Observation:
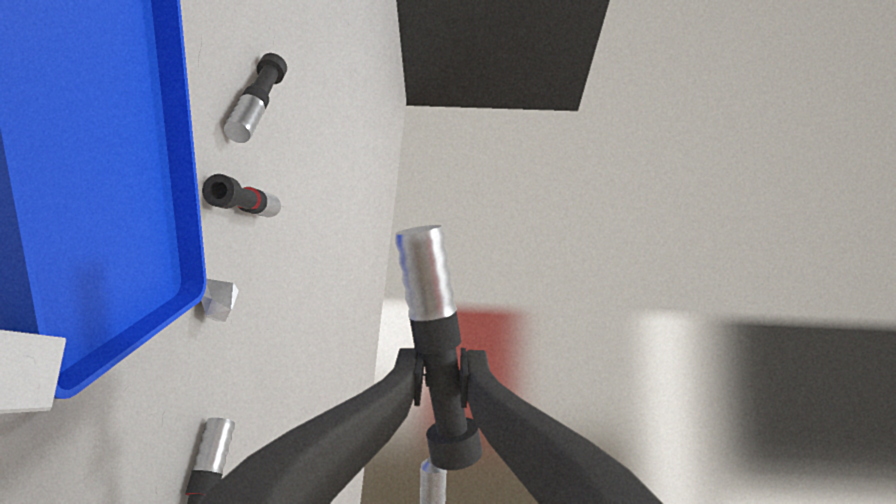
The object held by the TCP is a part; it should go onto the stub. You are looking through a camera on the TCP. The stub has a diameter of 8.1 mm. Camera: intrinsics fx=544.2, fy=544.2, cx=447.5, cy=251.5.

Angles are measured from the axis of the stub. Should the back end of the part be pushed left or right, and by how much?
Right, 11°
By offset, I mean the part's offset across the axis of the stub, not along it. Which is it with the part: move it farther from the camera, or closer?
Move it farther from the camera, 2.1 mm.
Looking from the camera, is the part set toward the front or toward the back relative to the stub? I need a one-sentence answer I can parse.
It is set toward the front.
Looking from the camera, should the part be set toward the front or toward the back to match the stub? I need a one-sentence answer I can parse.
It should be set toward the back.
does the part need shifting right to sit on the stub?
no
